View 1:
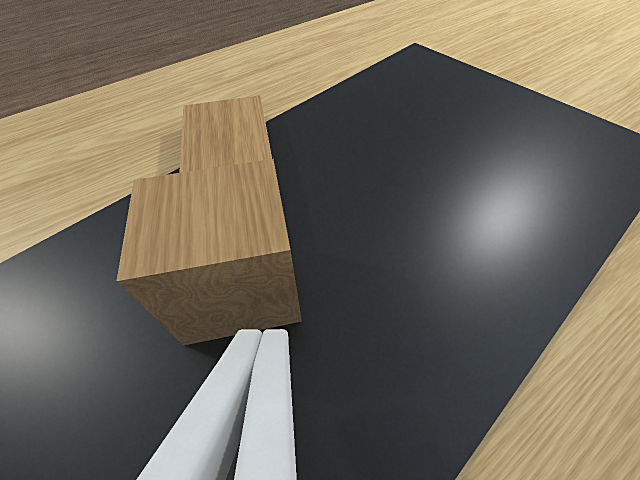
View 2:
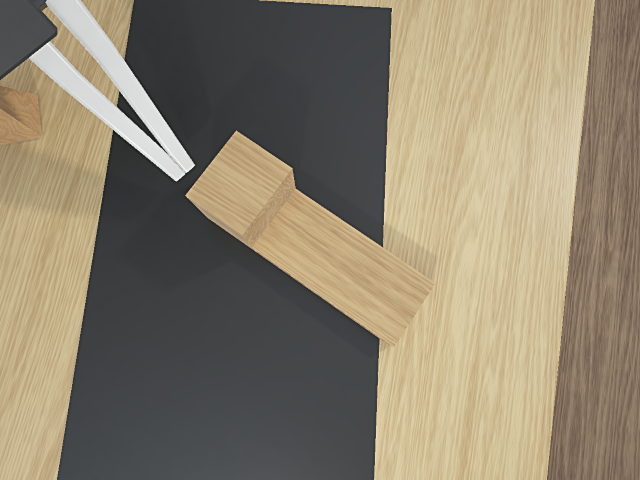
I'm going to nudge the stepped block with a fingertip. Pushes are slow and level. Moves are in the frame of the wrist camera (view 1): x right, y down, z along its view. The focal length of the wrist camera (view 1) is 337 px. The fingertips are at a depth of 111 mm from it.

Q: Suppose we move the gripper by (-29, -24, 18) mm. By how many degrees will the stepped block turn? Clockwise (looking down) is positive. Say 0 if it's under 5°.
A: 10
